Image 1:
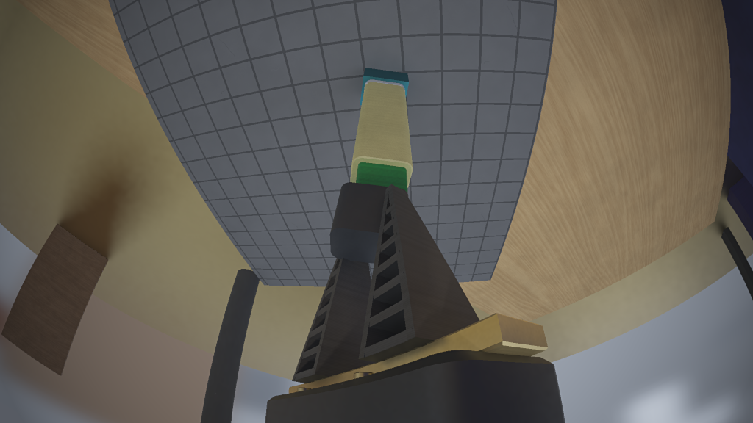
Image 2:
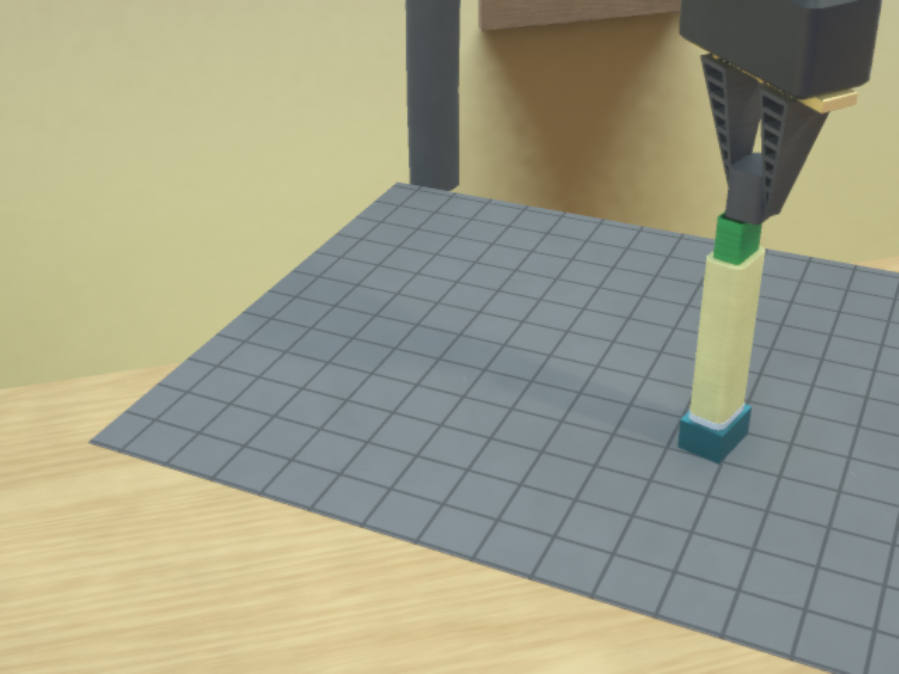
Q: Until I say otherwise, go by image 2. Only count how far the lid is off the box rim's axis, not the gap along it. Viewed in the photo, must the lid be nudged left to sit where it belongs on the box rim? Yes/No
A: Yes
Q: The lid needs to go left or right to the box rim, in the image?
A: Left
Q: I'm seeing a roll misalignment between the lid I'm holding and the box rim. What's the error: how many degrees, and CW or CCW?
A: 2° CCW
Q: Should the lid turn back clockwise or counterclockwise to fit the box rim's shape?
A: clockwise
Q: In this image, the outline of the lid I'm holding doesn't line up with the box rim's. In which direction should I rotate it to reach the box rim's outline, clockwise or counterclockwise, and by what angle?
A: Clockwise, 2°.
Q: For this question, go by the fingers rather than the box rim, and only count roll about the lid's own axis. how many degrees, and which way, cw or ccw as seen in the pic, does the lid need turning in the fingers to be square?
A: 29° cw
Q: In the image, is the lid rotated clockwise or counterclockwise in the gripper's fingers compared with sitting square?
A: counterclockwise
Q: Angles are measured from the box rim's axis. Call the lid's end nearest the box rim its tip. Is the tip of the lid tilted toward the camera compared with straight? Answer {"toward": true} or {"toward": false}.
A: {"toward": true}
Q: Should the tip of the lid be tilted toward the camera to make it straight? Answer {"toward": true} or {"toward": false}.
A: {"toward": false}
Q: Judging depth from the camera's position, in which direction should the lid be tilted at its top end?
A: Toward the camera's position
